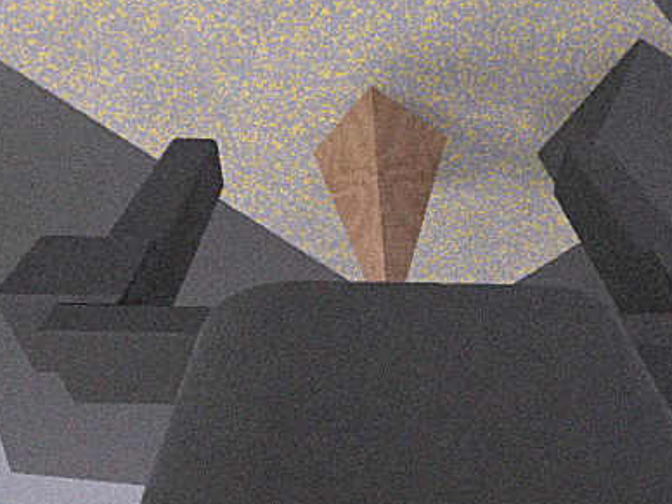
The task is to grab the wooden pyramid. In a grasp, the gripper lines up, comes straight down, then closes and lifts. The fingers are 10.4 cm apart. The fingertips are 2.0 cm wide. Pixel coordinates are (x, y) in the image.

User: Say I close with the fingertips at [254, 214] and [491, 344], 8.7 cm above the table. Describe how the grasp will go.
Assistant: It's held firmly, and lifts cleanly.
